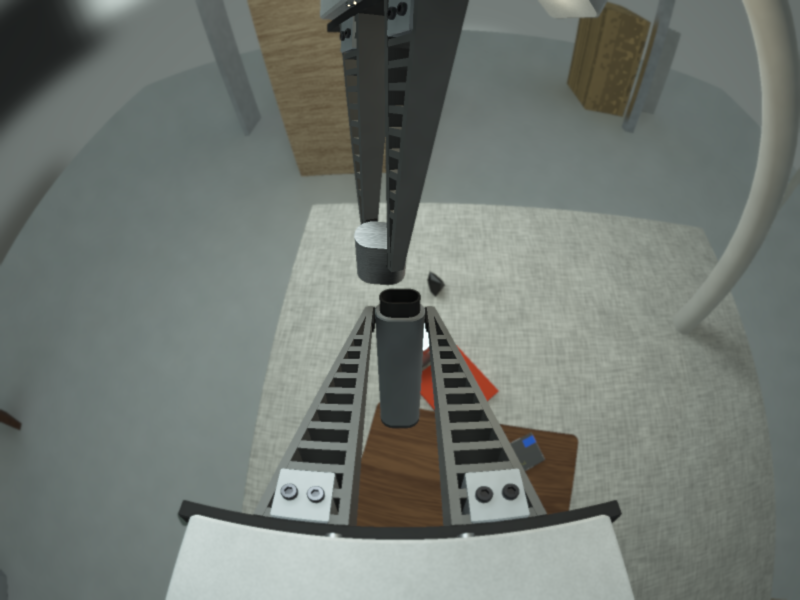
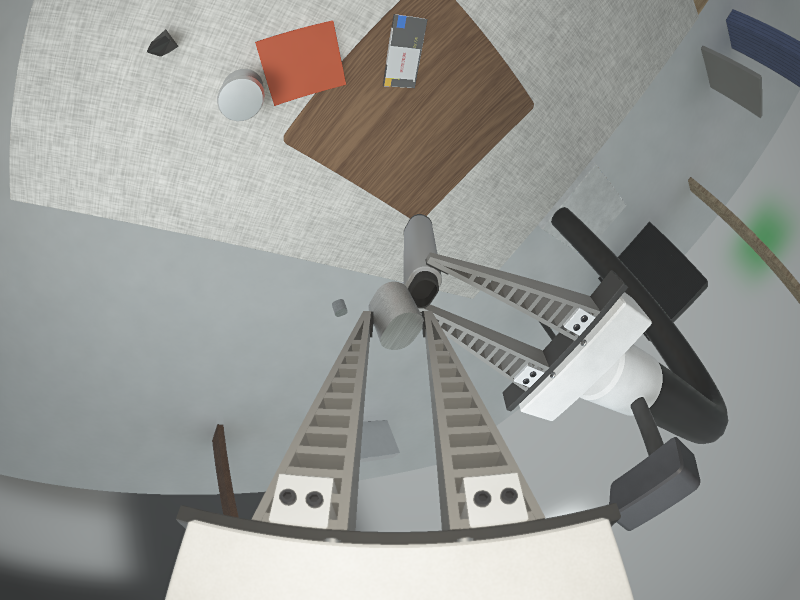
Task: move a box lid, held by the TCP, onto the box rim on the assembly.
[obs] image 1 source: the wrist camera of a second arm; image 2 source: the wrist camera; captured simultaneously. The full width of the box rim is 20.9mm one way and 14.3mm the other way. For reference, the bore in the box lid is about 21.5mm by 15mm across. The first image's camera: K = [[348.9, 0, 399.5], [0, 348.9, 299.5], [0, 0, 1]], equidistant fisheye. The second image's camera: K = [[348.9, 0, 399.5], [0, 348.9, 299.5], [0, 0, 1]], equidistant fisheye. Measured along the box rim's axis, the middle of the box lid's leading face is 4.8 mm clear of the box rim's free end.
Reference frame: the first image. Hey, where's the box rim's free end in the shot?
(400, 295)

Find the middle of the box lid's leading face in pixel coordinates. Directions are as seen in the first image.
(381, 271)

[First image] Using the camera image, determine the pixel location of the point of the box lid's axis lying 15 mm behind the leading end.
(381, 251)

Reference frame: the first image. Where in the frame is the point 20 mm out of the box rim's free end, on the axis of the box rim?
(400, 260)

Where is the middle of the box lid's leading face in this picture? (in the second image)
(388, 300)

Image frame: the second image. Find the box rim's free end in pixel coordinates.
(423, 293)

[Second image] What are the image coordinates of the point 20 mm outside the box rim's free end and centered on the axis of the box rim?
(424, 314)

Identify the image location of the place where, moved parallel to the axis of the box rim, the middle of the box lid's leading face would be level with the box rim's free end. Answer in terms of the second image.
(388, 295)

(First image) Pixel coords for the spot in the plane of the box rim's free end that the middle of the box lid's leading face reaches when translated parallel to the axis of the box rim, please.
(381, 279)

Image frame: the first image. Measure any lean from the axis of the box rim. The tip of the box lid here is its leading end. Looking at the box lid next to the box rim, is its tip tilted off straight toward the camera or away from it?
Its tip is tilted off away from the camera.

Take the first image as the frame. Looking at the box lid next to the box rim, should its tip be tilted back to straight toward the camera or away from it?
Its tip should be tilted back toward the camera.

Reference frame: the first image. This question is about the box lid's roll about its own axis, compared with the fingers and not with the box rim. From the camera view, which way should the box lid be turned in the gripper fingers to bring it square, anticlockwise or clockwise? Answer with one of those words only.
anticlockwise

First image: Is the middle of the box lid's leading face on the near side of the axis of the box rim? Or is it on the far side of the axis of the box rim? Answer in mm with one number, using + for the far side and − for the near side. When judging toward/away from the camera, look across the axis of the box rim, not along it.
17.3

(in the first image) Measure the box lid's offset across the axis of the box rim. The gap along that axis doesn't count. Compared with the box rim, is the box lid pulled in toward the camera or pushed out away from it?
Pushed out

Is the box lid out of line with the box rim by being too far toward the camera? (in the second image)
No

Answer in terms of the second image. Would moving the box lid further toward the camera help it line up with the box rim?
Yes
